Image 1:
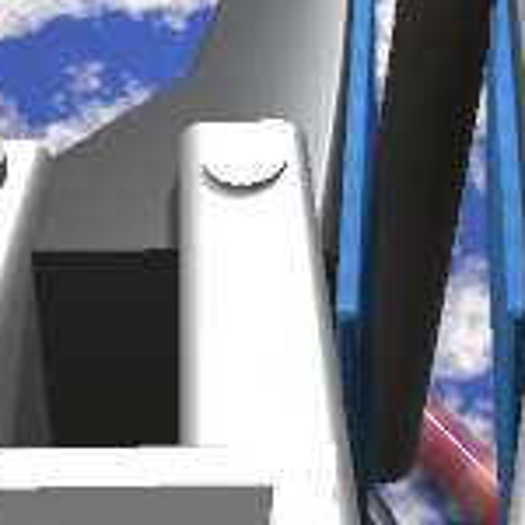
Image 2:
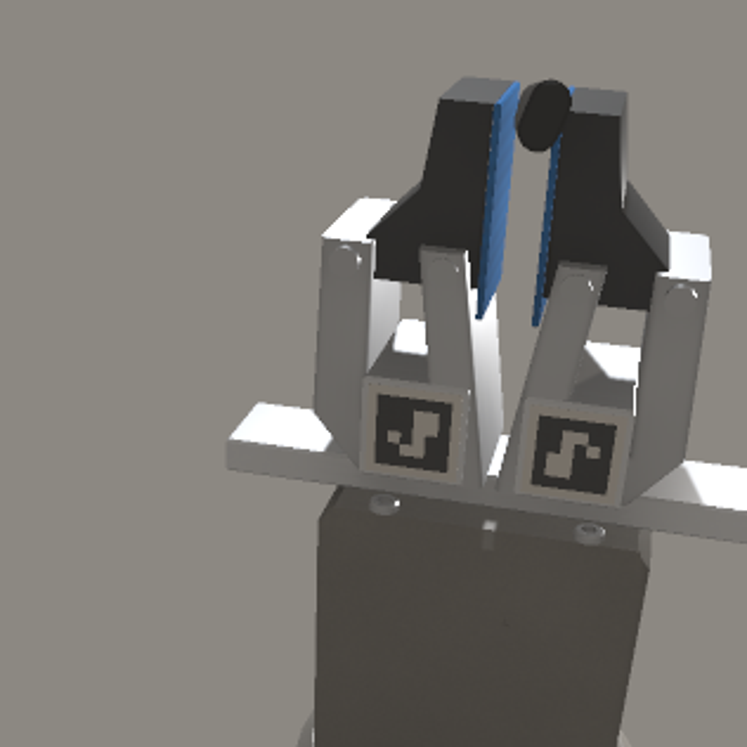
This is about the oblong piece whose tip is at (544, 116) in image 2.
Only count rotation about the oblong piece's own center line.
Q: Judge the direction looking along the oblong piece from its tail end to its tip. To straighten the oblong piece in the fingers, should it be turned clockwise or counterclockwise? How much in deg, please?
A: clockwise, 18 deg

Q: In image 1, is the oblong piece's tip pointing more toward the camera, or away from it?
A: away
